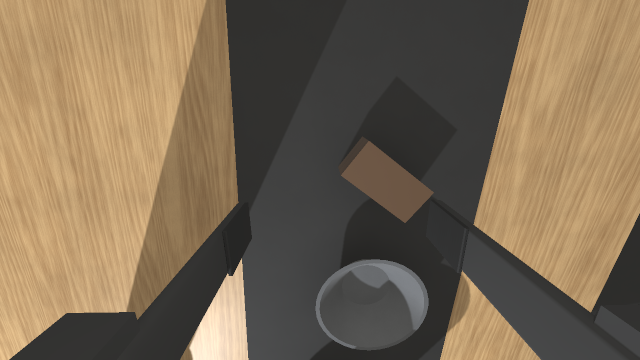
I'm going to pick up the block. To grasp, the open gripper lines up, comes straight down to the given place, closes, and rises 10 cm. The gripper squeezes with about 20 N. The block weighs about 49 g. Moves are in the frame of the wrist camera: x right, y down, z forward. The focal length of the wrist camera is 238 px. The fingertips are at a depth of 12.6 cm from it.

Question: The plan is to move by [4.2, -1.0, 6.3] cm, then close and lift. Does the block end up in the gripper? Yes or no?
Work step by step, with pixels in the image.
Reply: Open fingertips: [327, 193] and [445, 192]
Their height above the table: 1.7 cm
Way in: clear.
The fingers overlap it by 1.0 cm from their tips.
Width at the pads: 5.9 cm
Once gripped, the pads press on it about 10° from head-on.
Weight: about 49 g
Center of mass: [383, 179], 1.3 cm horizontally from the middle of where it's gripped
The pads can hold that.
Answer: Yes
